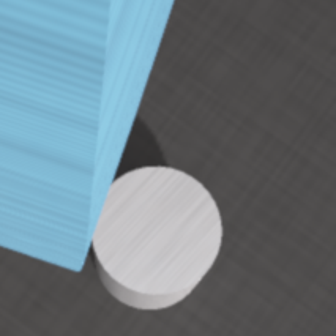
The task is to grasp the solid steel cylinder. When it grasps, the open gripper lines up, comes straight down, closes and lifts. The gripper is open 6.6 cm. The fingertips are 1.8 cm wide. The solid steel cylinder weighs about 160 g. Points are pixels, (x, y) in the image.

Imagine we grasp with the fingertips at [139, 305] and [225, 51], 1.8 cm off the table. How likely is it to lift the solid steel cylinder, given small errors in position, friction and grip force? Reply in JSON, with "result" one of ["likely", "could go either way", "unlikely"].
{"result": "could go either way"}
